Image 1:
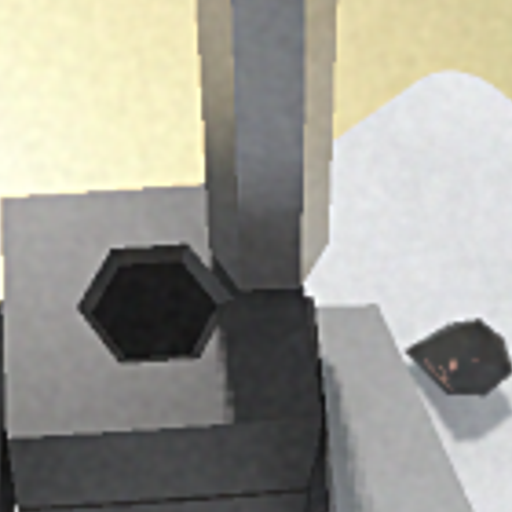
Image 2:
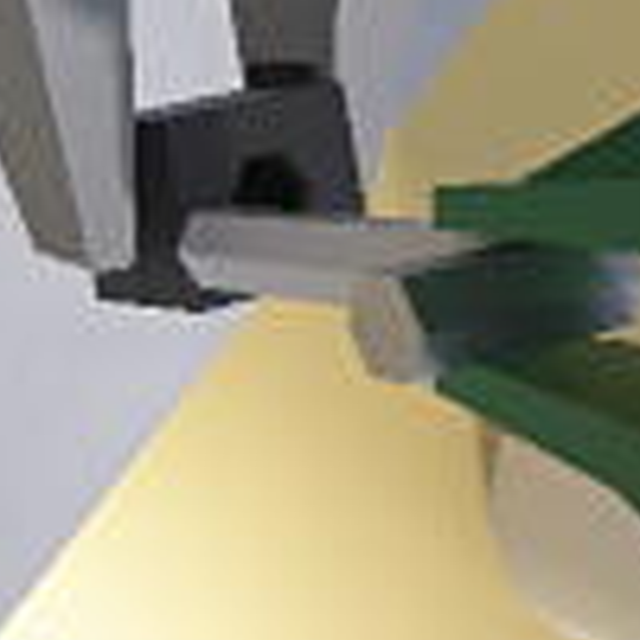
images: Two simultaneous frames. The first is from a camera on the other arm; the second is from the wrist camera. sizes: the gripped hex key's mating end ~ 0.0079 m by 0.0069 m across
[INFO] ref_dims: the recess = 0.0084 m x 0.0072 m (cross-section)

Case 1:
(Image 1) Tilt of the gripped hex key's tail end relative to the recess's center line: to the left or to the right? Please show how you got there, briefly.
Tip at (268, 250)
20 mm back along its center line: (267, 49)
If it were straight, that would be at (286, 59)
The difference has a component of 19.9 px to the left
At about 17.4 px/mm, that's 19.9 / 17.4 = 1.1 mm
Its tail end leans asin(1.1 / 20) = 3° that way, so its tip points to the right
Answer: Left

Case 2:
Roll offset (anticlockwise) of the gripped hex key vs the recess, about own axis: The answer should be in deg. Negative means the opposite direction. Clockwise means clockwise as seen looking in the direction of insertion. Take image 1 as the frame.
-5

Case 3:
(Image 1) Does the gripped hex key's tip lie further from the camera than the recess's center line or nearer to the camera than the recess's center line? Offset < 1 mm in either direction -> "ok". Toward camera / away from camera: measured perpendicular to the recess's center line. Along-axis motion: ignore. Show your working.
Image 1: tip at (268, 250), recess at (154, 302)
Image 2: tip at (211, 245), recess at (274, 193)
Let g be the gap along the axis, d the offset away from image 1's camera, and s the offset to the right in image 1
s ≈ 7.3 mm
In image 1 it looks 3.5 mm out along the axis: 0.52 g + 0.85 d - 0.05 s = 3.5
In image 2 it looks 4.9 mm across the axis (down is positive): 1.0 d + 0.07 s = 4.9
Solving: g = 0.3 mm, d = 4.4 mm
Answer: Further

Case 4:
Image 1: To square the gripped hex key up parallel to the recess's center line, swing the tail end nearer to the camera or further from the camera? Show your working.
If it were straight, the gripped hex key would be seen about 33° from end-on
It's seen about 35° from end-on
Its tail end leans 35 - 33 = 2° further from the camera, so its tip points nearer to the camera
Answer: Nearer
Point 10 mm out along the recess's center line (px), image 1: (154, 217)
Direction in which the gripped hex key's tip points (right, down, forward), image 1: [0.11, 0.66, 0.75]
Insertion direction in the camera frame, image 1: [0.05, 0.63, 0.78]
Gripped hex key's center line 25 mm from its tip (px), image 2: (374, 262)
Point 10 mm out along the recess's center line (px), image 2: (330, 192)
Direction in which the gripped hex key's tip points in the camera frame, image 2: [-0.61, 0.00, 0.79]
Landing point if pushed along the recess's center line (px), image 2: (209, 245)
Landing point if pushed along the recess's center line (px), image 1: (268, 252)
